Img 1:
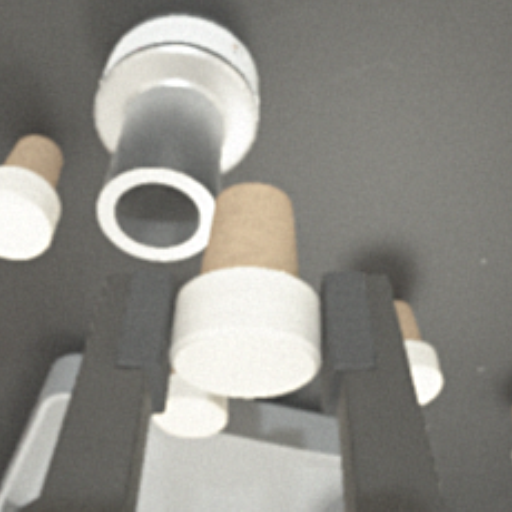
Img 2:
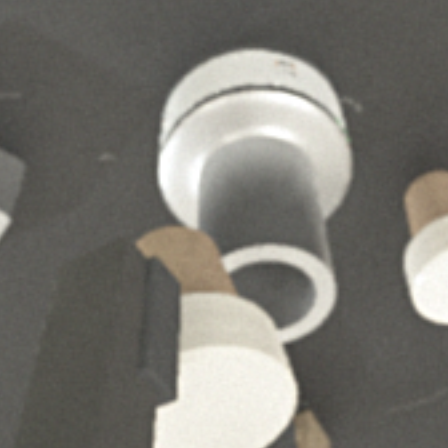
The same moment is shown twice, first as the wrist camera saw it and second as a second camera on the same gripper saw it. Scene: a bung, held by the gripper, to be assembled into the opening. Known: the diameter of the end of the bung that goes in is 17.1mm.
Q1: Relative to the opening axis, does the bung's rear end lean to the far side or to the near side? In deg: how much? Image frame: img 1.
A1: 10° to the far side
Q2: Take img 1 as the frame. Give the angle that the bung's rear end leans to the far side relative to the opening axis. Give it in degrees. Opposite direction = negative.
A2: 10
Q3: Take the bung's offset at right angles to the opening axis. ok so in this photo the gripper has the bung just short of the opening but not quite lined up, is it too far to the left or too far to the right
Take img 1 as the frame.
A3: too far to the right
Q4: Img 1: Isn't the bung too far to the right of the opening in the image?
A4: Yes
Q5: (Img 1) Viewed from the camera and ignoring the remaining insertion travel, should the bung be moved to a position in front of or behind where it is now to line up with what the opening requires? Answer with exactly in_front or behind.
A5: behind
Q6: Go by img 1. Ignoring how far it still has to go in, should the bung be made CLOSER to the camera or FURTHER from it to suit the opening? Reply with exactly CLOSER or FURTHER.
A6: FURTHER
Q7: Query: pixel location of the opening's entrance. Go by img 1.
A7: [157, 216]
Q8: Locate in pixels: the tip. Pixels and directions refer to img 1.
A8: [252, 209]
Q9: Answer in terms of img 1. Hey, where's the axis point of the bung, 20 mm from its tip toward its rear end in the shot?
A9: [248, 296]
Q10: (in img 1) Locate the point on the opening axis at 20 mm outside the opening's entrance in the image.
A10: [144, 285]
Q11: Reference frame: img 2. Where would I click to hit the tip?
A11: [173, 263]
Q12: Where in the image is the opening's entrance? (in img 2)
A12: [265, 298]
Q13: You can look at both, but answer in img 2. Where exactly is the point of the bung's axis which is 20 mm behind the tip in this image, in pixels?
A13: [191, 346]
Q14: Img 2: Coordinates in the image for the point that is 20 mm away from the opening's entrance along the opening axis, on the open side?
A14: [270, 384]
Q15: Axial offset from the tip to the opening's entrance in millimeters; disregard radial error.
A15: 5.2 mm
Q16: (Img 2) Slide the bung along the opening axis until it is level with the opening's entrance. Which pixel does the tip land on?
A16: [174, 243]
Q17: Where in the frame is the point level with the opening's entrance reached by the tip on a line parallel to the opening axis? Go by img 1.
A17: [252, 192]
